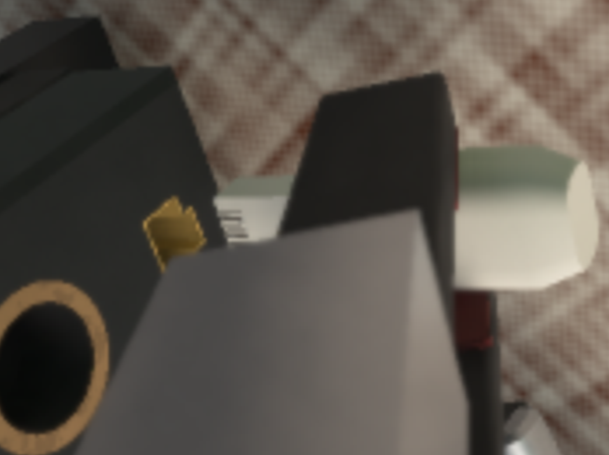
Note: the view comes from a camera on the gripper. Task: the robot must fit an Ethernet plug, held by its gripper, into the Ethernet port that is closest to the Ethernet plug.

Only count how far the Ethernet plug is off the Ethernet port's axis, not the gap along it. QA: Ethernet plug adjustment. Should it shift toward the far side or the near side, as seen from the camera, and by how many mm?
Near side, 2.2 mm
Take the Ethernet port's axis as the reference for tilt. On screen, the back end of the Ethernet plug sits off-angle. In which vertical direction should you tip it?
Down
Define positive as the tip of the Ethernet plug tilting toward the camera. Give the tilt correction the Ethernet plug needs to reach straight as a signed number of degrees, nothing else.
-3
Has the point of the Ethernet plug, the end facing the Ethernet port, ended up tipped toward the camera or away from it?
Toward the camera
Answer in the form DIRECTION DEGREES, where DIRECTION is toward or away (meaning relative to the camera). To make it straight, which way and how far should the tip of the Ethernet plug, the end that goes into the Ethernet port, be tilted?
away 3
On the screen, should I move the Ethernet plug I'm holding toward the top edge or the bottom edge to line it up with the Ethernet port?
bottom
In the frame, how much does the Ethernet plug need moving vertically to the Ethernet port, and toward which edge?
3.6 mm, toward the bottom edge
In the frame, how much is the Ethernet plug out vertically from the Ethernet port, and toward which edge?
3.6 mm, toward the top edge
